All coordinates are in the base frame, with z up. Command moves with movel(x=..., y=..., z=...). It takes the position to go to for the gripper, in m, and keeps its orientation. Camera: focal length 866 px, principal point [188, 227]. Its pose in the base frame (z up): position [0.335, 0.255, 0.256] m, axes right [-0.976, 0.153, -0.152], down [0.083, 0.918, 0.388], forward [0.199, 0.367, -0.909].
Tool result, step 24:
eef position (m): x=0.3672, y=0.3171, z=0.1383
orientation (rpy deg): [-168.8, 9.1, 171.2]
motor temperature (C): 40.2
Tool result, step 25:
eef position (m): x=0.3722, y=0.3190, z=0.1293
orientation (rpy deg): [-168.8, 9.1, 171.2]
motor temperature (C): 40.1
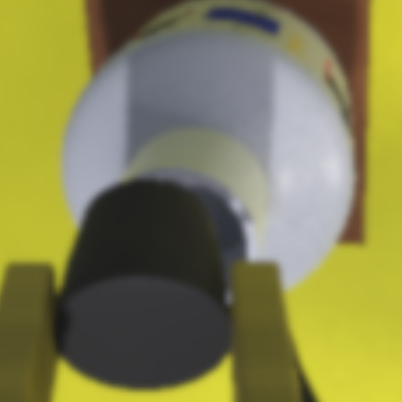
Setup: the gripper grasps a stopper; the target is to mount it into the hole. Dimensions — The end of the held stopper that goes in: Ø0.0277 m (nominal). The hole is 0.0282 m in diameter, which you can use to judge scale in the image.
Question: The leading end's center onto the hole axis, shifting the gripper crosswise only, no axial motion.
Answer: movel(x=0.3695, y=0.3271, z=0.1293)

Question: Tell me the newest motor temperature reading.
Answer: 40.1 C

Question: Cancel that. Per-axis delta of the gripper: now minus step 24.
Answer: x=0.0050, y=0.0019, z=-0.0090
